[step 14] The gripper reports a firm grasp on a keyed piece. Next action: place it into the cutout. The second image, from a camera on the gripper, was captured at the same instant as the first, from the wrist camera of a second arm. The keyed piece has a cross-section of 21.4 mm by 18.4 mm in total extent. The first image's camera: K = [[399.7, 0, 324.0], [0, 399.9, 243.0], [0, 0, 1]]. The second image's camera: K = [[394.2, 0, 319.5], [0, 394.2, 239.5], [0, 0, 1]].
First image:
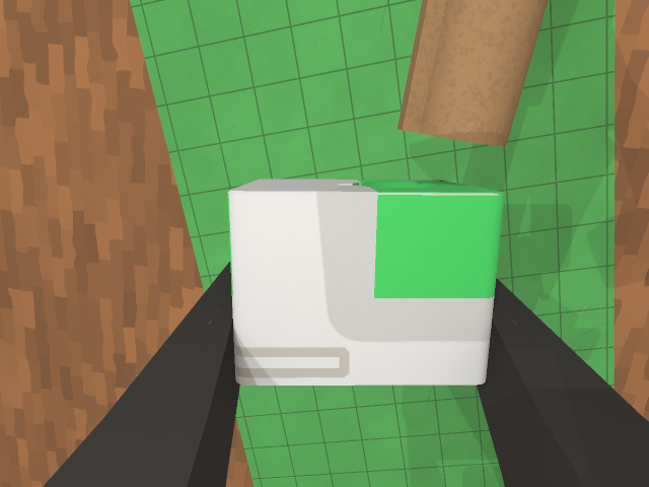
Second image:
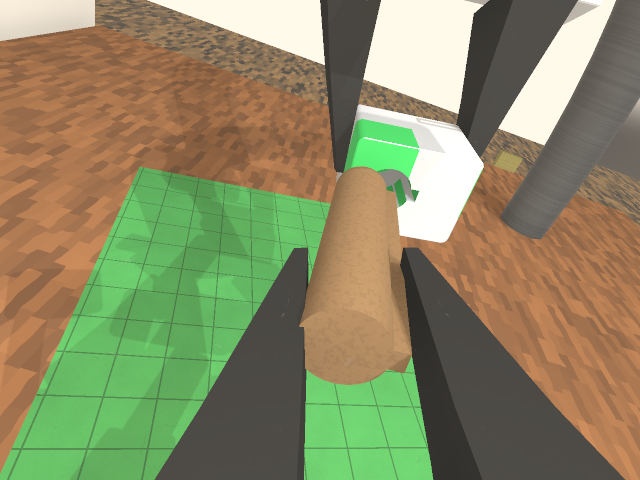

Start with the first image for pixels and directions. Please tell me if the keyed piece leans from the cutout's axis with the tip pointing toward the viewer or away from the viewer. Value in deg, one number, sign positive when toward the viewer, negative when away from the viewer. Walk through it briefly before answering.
If it were straight, the keyed piece would be seen about 93° from end-on
It's seen about 88° from end-on
Its back end leans 93 - 88 = 5° toward the viewer, so its tip points away from the viewer
Answer: -5
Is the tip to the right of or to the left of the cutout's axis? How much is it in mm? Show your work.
Tip at (458, 138), cutout at (395, 184)
Gap along the axis ≈ 9.6 mm
Pushed straight in, it lands at (454, 185)
Its miss has a component of 59.1 px to the right
Scale that way ≈ 4.87 px/mm
Offset = 59.1 / 4.87 = 12.1 mm
Answer: 12.1 mm right
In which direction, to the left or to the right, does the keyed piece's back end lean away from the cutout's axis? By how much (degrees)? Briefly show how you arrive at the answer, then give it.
Tip at (458, 138)
20 mm back along its center line: (485, 28)
If it were straight, that would be at (466, 30)
The difference has a component of 18.1 px to the right
At about 5.61 px/mm, that's 18.1 / 5.61 = 3.2 mm
Its back end leans asin(3.2 / 20) = 9° that way, so its tip points to the left
Answer: 9 deg right
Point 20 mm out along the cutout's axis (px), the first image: (399, 85)
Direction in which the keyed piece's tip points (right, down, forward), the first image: [-0.14, 0.93, 0.34]
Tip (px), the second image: (360, 190)
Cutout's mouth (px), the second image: (386, 190)
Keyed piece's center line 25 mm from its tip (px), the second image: (357, 220)
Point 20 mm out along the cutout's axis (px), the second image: (392, 219)
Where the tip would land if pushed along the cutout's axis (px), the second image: (359, 178)
